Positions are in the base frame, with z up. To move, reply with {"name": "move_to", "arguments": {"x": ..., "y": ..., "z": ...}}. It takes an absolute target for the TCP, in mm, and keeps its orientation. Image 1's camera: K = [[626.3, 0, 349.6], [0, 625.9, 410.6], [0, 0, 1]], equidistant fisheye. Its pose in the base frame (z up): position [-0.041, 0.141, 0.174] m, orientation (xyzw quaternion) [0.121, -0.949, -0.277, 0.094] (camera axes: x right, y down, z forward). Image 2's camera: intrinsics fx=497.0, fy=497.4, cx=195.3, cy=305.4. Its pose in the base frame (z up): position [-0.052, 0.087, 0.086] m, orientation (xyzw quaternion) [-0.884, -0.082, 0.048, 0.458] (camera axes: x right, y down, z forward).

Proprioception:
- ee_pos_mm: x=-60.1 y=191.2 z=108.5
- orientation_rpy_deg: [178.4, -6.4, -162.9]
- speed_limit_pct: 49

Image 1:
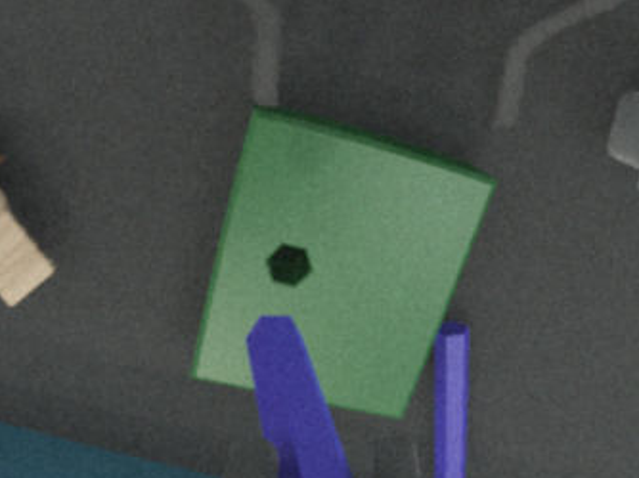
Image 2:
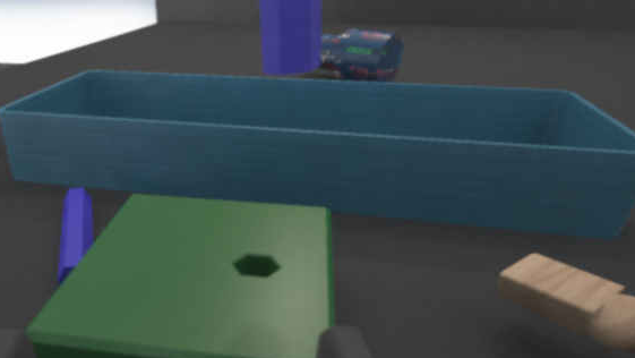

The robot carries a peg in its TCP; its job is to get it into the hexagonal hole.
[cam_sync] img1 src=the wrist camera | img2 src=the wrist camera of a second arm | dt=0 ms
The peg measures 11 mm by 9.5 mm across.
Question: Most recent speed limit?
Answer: 49%
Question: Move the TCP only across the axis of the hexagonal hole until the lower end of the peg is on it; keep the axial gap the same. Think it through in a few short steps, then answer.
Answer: Now at x=-60.1 y=191.2 z=108.5
Move by x=-4.2 y=0.6 z=0.0
x: -60.1 - 4.2 = -64.3
y: 191.2 + 0.6 = 191.8
z: 108.5 + 0.0 = 108.5
Answer: {"name": "move_to", "arguments": {"x": -64.3, "y": 191.8, "z": 108.5}}
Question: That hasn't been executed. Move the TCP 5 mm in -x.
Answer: {"name": "move_to", "arguments": {"x": -65.1, "y": 191.2, "z": 108.5}}
